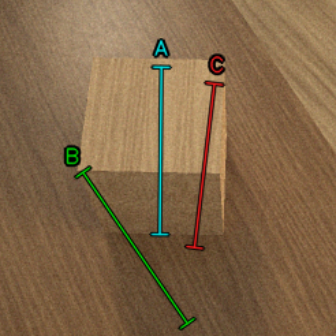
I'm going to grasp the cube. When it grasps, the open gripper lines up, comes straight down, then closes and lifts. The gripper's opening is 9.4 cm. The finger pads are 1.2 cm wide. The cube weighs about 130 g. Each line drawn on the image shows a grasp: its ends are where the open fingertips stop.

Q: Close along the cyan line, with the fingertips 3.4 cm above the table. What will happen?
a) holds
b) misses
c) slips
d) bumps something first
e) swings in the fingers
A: a
